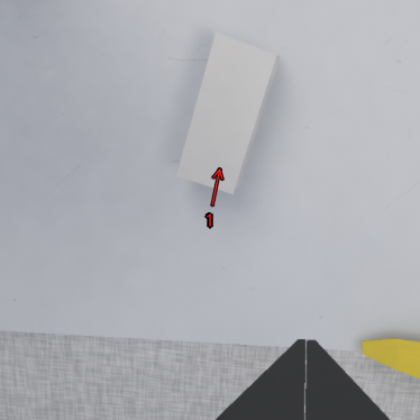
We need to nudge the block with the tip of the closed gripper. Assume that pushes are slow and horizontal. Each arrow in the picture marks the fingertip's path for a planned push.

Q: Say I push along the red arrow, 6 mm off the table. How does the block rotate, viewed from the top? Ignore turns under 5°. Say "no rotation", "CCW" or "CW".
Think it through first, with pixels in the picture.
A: The push goes from [212, 205] to [219, 169].
In the picture, it goes mostly up.
The center of mass is at [229, 115].
The push's line passes through the center of mass.
Pushing up, through the center of mass, slides it with almost no turn.
Answer: no rotation
